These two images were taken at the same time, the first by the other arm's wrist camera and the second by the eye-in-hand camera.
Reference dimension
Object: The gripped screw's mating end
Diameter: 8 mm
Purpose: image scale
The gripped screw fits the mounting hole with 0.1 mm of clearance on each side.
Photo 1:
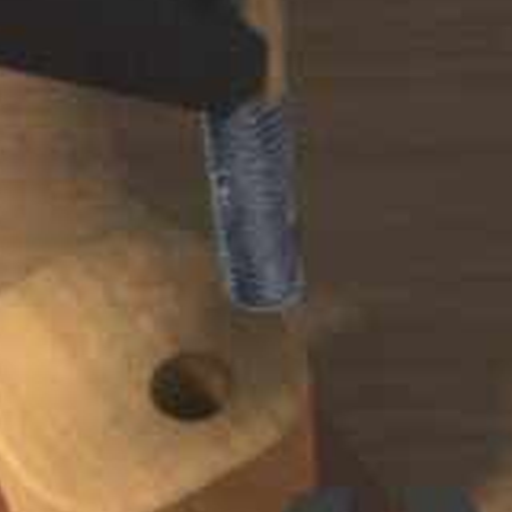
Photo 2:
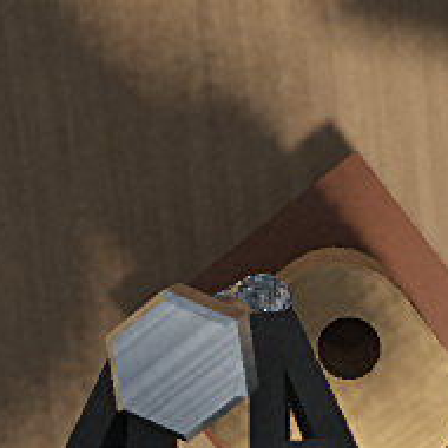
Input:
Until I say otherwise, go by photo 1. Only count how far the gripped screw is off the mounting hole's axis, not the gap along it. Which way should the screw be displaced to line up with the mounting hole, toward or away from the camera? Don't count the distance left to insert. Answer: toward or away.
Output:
toward
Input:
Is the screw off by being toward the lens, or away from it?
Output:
Away from the lens, 9 mm.
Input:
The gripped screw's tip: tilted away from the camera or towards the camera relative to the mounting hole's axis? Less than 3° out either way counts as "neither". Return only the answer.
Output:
towards
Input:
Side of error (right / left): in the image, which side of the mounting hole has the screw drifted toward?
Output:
Right
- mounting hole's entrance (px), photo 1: x=191, y=385
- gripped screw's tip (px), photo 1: x=262, y=285
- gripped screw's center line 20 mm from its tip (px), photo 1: x=247, y=122
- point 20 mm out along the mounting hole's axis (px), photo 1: x=168, y=251
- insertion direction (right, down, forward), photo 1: [0.00, 0.47, 0.88]
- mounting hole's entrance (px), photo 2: x=348, y=348
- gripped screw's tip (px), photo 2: x=263, y=303
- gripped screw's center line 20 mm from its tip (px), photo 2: x=232, y=325
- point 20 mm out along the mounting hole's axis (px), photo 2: x=351, y=373
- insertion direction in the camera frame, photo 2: [0.09, -0.16, 0.98]
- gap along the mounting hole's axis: 2 mm
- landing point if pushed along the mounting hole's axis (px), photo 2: x=263, y=302
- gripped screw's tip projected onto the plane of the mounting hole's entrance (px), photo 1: x=263, y=297
